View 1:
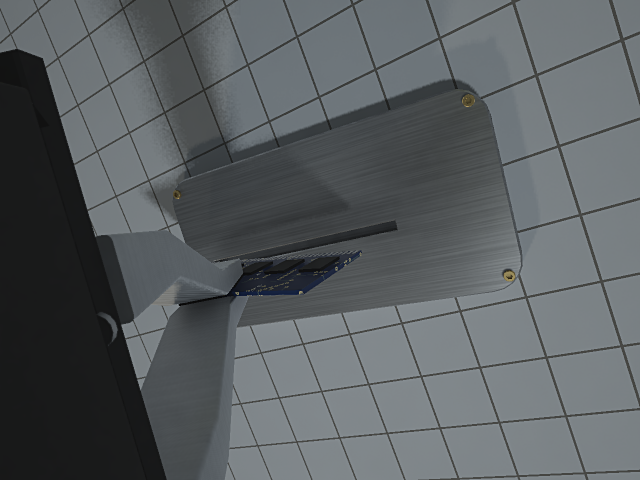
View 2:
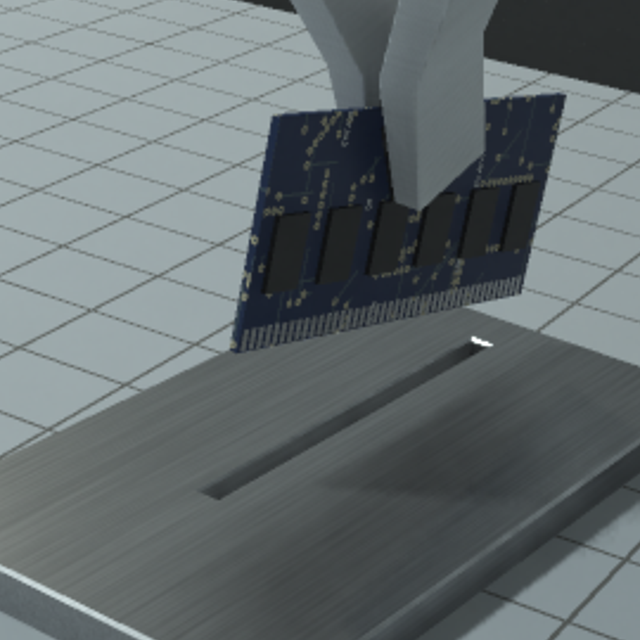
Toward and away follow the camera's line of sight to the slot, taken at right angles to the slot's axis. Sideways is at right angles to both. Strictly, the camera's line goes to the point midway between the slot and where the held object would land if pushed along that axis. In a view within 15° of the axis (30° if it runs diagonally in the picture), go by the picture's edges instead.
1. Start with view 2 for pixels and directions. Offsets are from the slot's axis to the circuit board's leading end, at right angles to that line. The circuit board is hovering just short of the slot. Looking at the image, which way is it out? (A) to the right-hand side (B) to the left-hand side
A
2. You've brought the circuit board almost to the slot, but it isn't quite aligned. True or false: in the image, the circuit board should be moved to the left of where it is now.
True
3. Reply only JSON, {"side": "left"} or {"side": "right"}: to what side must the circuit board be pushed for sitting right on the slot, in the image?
{"side": "left"}
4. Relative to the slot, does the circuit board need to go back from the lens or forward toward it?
Forward toward the lens, 5.4 mm.
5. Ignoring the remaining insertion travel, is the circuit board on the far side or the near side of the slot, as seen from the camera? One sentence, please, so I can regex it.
It is on the far side.
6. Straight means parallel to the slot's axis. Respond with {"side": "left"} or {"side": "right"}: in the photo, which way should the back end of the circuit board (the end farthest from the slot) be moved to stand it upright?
{"side": "left"}
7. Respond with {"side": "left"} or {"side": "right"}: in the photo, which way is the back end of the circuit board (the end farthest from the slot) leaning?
{"side": "right"}
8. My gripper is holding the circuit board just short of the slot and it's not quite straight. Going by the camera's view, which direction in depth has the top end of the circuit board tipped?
Away from the camera
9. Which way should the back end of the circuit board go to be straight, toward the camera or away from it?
Toward the camera, by 7°.
